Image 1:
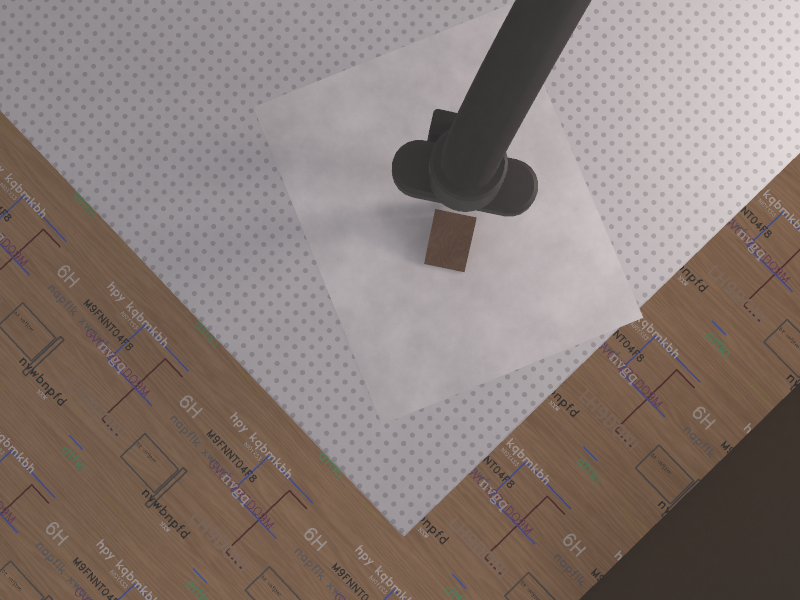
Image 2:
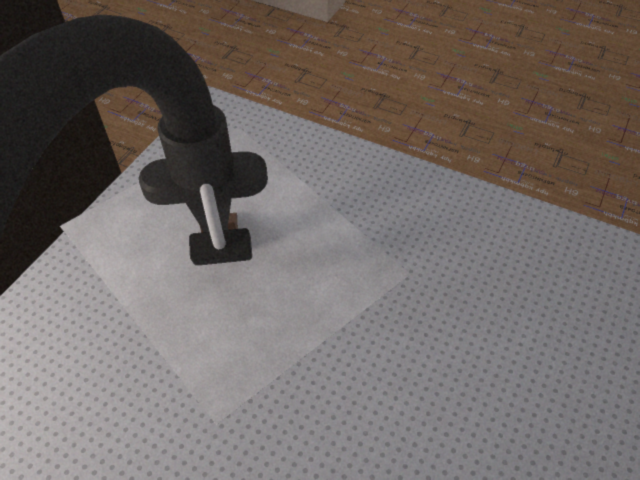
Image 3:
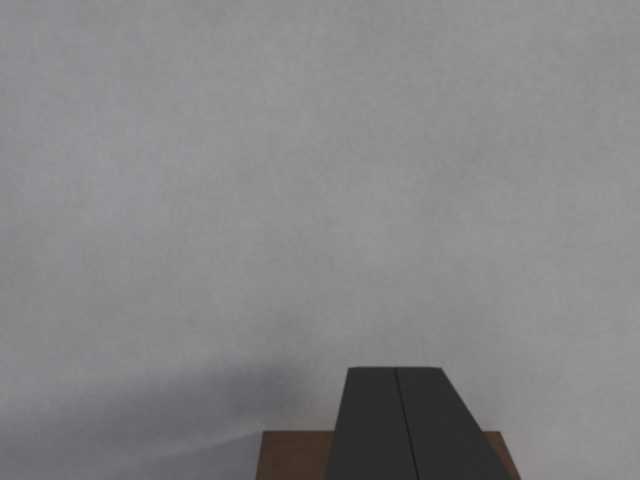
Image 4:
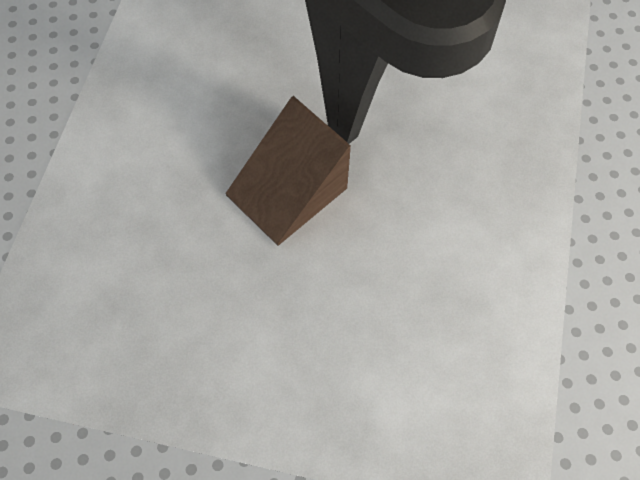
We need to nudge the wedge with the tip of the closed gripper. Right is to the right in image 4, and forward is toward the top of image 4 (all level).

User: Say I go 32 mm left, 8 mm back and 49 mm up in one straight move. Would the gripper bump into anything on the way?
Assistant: Yes
